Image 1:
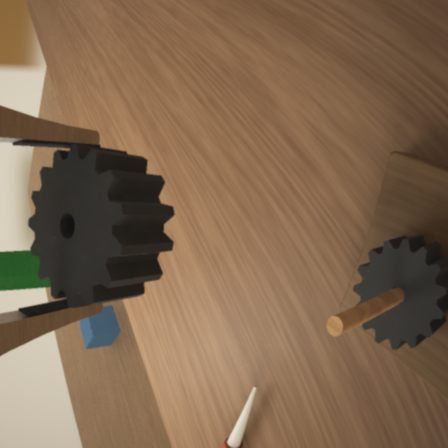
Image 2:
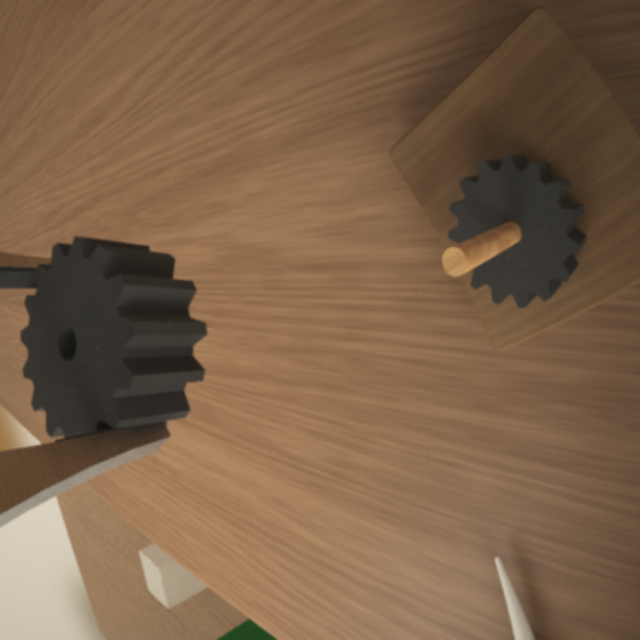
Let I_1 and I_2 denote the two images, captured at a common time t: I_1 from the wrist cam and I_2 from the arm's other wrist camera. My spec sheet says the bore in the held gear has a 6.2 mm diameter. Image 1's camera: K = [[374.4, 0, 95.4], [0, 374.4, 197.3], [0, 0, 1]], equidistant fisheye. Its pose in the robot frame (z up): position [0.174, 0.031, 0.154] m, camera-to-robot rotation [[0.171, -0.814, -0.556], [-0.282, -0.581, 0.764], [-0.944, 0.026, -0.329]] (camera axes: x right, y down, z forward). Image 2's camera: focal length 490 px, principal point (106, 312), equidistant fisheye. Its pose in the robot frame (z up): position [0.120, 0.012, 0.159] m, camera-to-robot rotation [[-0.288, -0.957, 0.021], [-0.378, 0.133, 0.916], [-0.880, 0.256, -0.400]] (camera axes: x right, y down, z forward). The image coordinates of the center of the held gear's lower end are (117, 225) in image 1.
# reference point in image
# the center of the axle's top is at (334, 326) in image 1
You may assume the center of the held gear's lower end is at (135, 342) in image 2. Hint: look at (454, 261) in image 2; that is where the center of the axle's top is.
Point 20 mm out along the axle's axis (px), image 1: (286, 346)
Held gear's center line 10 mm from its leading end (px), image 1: (87, 225)
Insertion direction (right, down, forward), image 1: [0.94, -0.03, 0.33]
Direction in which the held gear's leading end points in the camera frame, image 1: [0.78, 0.04, 0.62]
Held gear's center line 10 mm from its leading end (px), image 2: (93, 343)
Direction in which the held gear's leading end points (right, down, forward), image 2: [0.81, 0.02, 0.58]
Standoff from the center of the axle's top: 48 mm
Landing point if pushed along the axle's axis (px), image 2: (298, 287)
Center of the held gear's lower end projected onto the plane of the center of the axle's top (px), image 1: (254, 216)
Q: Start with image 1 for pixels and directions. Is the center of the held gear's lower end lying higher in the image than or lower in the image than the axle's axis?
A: Higher
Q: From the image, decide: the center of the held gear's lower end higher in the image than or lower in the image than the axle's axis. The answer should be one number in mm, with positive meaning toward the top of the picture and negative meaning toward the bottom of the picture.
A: 37
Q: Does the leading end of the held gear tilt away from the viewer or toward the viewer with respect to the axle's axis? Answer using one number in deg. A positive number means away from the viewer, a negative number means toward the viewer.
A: 19.5
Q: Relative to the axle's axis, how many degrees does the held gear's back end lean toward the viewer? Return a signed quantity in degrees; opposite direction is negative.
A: 19.5
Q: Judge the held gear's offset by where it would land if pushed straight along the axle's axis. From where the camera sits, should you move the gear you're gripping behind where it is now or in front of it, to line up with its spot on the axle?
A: In front
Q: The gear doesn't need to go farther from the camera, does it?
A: No, it doesn't.
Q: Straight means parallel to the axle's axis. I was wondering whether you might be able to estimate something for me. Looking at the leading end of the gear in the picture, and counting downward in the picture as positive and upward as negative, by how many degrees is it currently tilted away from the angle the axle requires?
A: -2.1°
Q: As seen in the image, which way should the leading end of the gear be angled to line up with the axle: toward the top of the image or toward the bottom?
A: bottom
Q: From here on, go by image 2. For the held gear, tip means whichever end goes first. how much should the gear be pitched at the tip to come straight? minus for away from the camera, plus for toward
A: +15.2°
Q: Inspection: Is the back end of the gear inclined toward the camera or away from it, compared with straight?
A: The back end is inclined 15.2° toward the camera.
